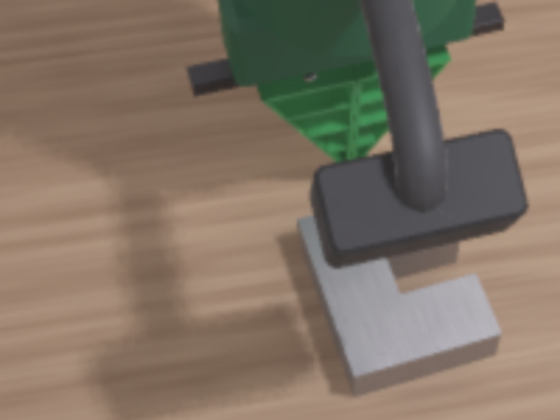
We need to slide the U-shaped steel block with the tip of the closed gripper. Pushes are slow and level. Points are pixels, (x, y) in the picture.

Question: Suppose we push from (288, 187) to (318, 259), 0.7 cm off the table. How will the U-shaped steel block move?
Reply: It slides, and turns counterclockwise by about 10° (seen from above).
